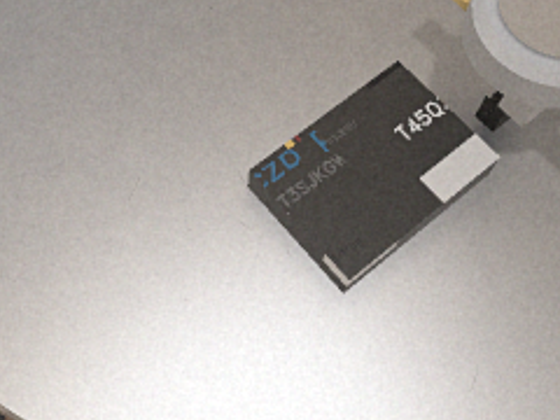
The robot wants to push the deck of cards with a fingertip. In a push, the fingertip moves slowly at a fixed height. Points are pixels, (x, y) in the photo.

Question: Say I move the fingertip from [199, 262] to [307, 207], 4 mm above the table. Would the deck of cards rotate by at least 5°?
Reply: No
